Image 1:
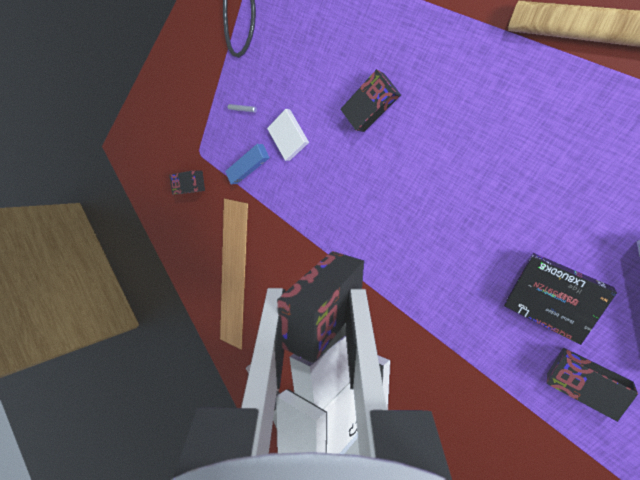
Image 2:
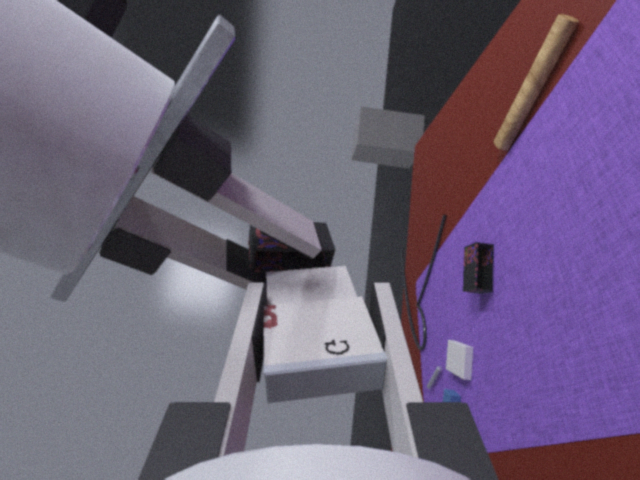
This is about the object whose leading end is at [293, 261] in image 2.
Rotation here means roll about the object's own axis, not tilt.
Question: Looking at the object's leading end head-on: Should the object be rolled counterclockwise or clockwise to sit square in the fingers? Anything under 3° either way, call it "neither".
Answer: Clockwise
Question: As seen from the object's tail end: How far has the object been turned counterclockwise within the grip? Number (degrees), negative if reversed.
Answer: -30
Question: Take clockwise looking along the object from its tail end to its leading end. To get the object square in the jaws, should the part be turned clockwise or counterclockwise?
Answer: Counterclockwise
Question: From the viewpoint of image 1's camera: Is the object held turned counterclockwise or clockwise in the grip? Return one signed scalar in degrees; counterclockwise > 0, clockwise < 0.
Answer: -30
